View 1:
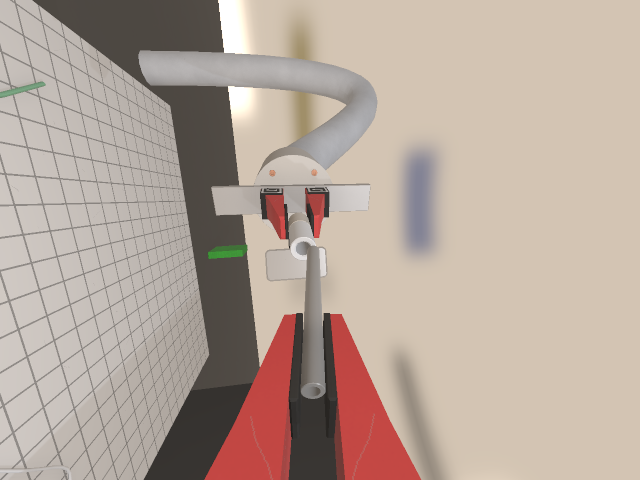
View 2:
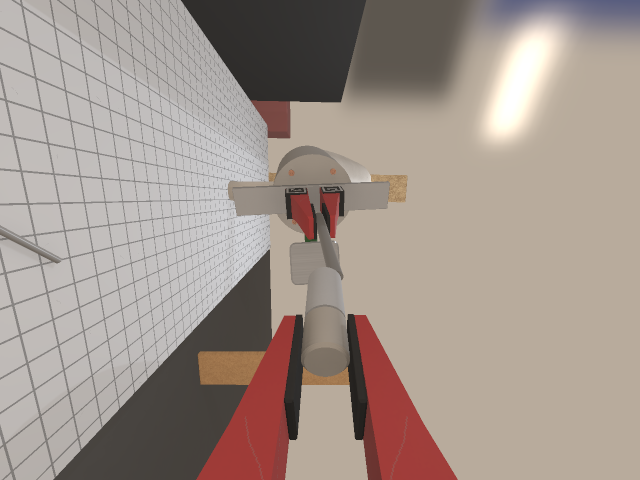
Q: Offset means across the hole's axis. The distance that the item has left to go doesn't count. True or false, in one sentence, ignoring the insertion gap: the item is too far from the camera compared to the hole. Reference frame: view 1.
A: True, it is too far from the camera.
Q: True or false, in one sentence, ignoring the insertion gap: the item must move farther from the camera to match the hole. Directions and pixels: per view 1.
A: False, it must not move farther from the camera.
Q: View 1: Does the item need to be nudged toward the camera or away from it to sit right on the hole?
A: Toward it
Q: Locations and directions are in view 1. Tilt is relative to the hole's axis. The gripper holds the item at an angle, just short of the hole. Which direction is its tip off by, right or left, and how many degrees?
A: Right, 7 degrees
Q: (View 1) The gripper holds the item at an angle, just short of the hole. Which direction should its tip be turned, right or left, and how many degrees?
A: Left, 7 degrees
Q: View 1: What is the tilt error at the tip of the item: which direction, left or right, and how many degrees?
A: Right, 7°
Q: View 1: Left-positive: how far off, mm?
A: -5 mm
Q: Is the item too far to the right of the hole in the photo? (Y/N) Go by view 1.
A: Y
